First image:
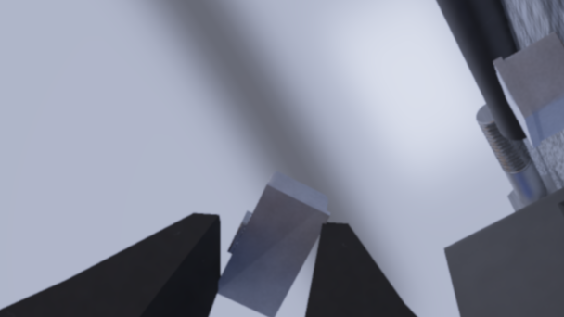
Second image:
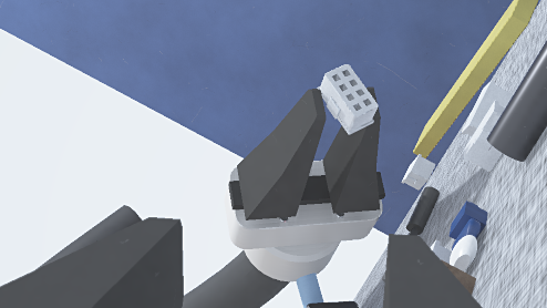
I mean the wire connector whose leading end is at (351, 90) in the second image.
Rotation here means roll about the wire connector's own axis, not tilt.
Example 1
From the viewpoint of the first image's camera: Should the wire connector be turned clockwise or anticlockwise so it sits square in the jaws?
anticlockwise

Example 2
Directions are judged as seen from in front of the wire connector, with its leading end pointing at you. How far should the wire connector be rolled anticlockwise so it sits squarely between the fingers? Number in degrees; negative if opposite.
-23.7

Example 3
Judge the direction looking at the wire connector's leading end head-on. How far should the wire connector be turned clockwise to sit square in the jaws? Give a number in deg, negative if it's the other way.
+23.7

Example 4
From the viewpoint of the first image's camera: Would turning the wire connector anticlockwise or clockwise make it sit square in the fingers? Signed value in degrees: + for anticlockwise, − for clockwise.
+23.7
